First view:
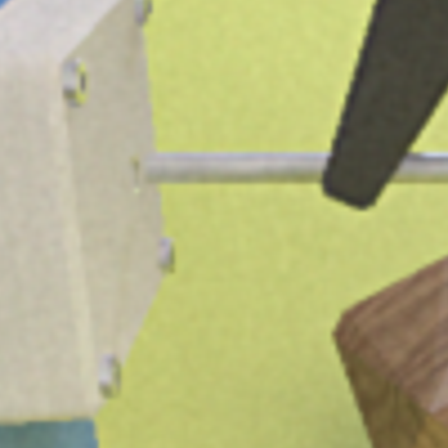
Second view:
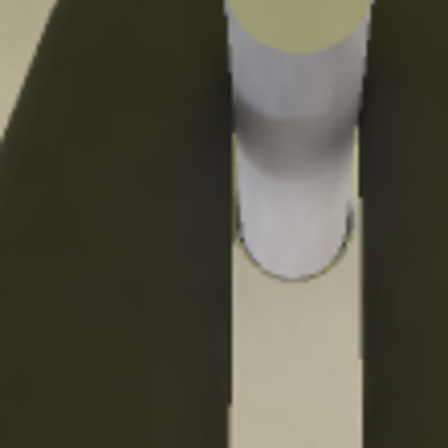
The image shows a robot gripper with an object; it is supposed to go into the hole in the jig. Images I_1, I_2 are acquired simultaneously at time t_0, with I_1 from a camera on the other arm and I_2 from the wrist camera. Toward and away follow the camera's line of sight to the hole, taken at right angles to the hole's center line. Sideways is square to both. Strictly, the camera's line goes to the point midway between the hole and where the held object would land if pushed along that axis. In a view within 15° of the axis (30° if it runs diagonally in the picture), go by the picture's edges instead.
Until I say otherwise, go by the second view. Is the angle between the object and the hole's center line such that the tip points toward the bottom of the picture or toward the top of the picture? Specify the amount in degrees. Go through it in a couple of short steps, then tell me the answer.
Tip at [293, 225]
50 mm back along its center line: [298, 12]
If it were straight, that would be at [292, 67]
The difference has a component of 56.0 px toward the top of the picture
At about 28.91 px/mm, that's 56.0 / 28.91 = 1.9 mm
Its tail end leans asin(1.9 / 50) = 2° that way, so its tip points toward the bottom of the picture
Answer: 2° down
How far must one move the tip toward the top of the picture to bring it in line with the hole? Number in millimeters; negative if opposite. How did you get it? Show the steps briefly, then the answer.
Tip at [293, 225], hole at [294, 217]
Gap along the axis ≈ 2.0 mm
Pushed straight in, it lands at [293, 230]
Its miss has a component of 12.6 px toward the bottom of the picture
Scale that way ≈ 21.0 px/mm
Offset = 12.6 / 21.0 = 0.6 mm
Answer: 0.6
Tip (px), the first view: [147, 168]
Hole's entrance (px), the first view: [135, 173]
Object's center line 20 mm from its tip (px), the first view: [275, 167]
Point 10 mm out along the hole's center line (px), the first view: [198, 169]
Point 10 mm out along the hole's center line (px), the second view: [293, 193]
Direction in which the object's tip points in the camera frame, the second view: [0.00, 0.33, 0.94]
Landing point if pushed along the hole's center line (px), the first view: [135, 169]
